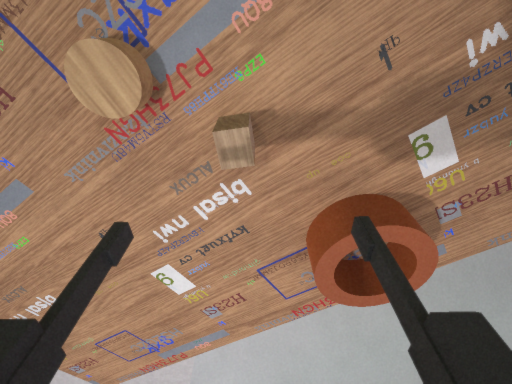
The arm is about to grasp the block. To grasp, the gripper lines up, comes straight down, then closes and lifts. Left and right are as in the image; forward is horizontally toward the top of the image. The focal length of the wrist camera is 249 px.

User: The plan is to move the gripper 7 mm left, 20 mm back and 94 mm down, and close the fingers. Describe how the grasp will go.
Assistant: The fingers miss it, and close on air.
